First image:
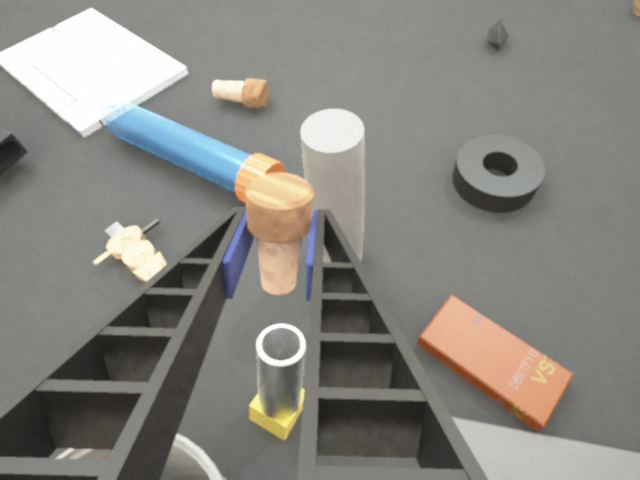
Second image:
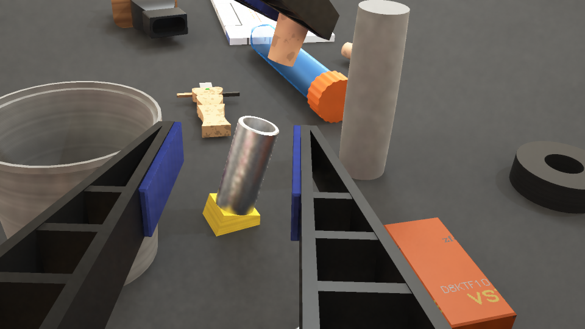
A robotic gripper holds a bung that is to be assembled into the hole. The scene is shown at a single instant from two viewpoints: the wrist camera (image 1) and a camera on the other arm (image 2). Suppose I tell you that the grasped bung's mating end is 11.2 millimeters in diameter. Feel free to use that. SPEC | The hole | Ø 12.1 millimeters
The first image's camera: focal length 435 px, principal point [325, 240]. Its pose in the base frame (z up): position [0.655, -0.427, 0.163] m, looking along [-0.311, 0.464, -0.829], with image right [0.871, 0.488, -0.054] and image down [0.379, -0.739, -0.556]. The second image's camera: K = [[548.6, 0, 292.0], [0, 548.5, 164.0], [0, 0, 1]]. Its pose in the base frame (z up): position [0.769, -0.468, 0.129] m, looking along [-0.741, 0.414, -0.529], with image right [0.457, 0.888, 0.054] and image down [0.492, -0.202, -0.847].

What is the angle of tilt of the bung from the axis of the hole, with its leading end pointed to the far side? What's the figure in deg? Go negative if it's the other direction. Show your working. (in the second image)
If it were straight, the bung would be seen about 77° from end-on
It's seen about 81° from end-on
Its tail end leans 81 - 77 = 4° to the far side, so its leading end points to the near side
Final answer: -4
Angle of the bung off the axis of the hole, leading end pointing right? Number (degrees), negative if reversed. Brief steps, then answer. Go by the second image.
Leading end at [280, 61]
10 mm back along its center line: [290, 33]
If it were straight, that would be at [289, 33]
The difference has a component of 0.9 px right
At about 2.99 px/mm, that's 0.9 / 2.99 = 0.3 mm
Its tail end leans asin(0.3 / 10) = 2° that way, so its leading end points left
Final answer: -2
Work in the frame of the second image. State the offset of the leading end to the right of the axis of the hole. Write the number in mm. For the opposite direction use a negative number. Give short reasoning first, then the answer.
Leading end at [280, 61], hole at [259, 124]
Gap along the axis ≈ 22.9 mm
Pushed straight in, it lands at [261, 121]
Its miss has a component of 1.6 px right
Scale that way ≈ 2.82 px/mm
Offset = 1.6 / 2.82 = 0.6 mm
Final answer: 0.6
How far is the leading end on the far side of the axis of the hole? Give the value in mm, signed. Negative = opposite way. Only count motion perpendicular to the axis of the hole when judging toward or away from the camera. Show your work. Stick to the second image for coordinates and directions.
The second image: leading end at [280, 61], hole at [259, 124]
The first image: leading end at [278, 282], hole at [281, 343]
Let g be the gap along the axis, d the offset away from the second image's camera, and s the offset to the right in the second image
s ≈ 0.6 mm
In the second image it looks 22.8 mm out along the axis: 0.94 g + 0.35 d = 22.8
In the first image it looks 16.0 mm out along the axis: 0.57 g + 0.74 d + 0.37 s = 16.0
Solving: g = 22.9 mm, d = 3.7 mm
Final answer: 3.7
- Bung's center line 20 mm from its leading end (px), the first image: [279, 222]
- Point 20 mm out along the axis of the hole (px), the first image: [282, 300]
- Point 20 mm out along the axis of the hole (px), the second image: [275, 71]
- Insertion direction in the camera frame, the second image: [-0.30, 0.87, 0.39]
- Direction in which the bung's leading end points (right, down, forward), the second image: [-0.33, 0.89, 0.32]
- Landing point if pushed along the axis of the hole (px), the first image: [277, 333]
